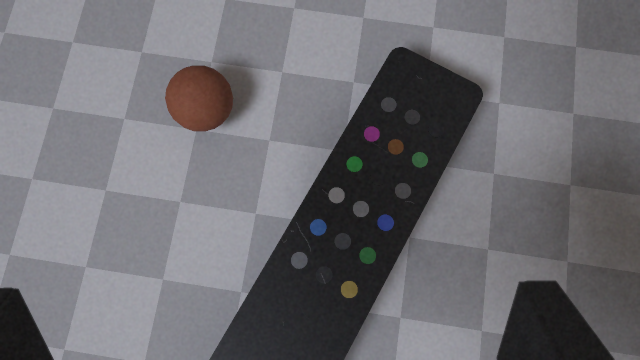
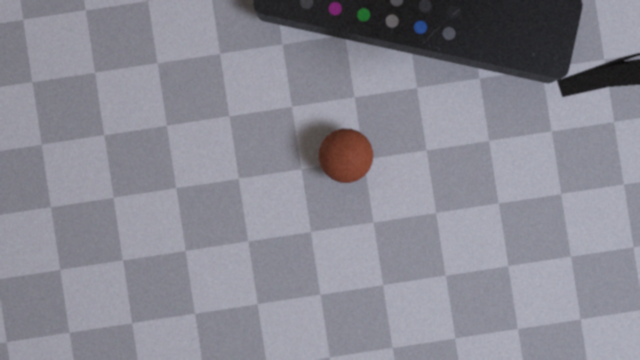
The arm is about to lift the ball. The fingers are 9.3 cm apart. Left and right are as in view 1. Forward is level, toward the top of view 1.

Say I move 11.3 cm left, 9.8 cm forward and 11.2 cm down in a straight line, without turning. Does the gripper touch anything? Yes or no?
Yes
